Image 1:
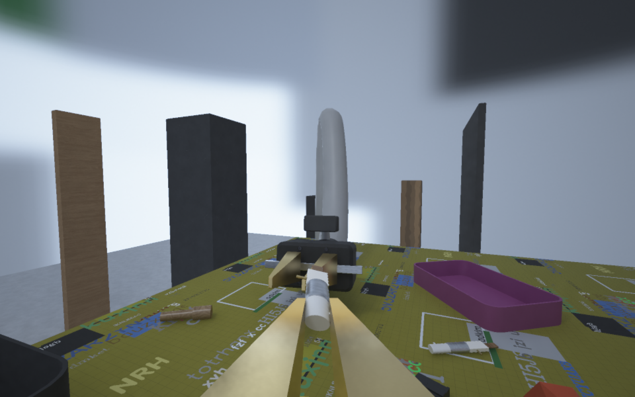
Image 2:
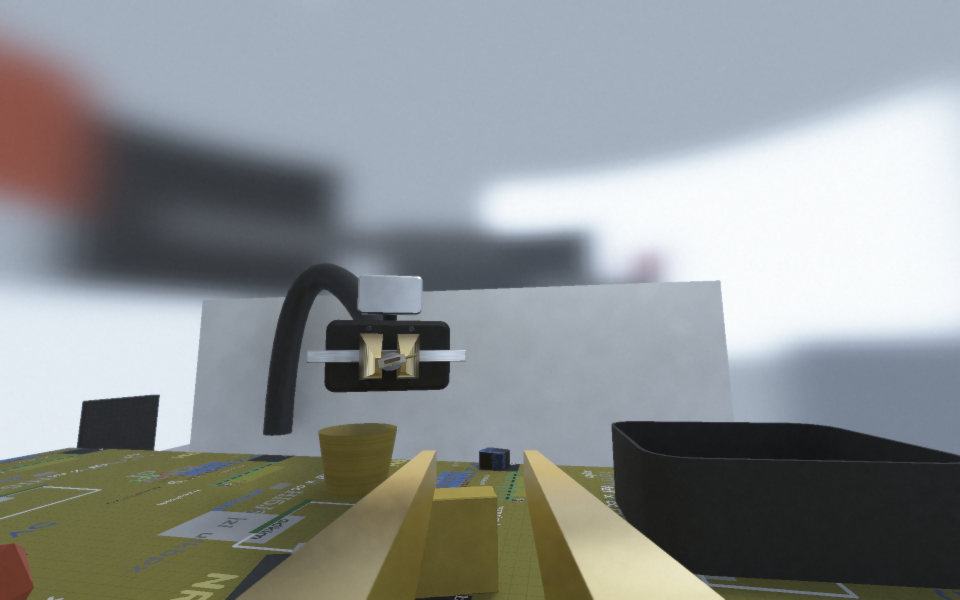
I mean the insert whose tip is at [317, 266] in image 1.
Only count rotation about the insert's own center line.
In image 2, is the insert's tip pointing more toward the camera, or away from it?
Toward
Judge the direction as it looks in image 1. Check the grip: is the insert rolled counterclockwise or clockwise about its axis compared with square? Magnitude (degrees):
Clockwise, 14°
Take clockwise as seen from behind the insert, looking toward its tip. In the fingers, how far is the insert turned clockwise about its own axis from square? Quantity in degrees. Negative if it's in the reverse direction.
14
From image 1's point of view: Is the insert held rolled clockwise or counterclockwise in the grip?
Clockwise
